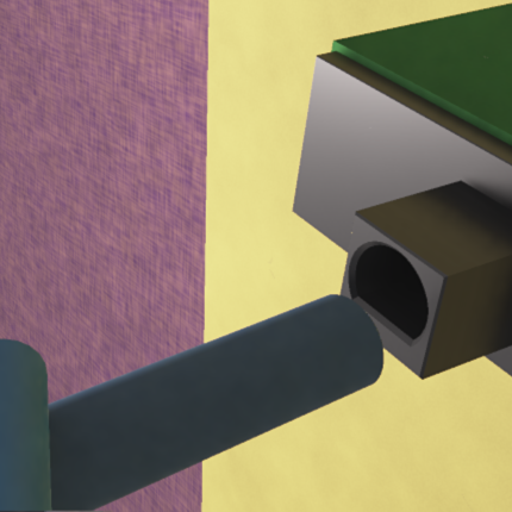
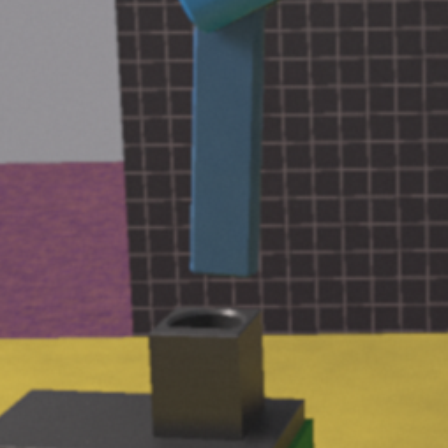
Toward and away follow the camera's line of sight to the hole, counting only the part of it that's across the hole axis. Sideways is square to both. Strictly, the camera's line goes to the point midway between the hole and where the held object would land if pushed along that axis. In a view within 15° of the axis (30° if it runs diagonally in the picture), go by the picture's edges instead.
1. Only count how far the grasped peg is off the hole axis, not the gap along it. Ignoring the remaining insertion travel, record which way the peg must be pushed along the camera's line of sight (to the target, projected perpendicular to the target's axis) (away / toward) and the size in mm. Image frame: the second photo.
Away, 2.8 mm
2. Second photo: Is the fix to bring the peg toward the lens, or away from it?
Away from the lens, 2.8 mm.
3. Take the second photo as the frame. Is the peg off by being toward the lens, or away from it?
Toward the lens, 2.8 mm.
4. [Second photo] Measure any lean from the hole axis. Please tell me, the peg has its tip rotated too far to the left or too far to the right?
Too far to the left.
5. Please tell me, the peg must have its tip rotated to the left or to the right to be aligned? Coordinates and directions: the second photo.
To the right.
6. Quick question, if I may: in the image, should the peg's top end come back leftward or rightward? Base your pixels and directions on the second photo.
It should come back 3.4° leftward.
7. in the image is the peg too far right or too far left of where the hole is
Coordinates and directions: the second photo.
too far right
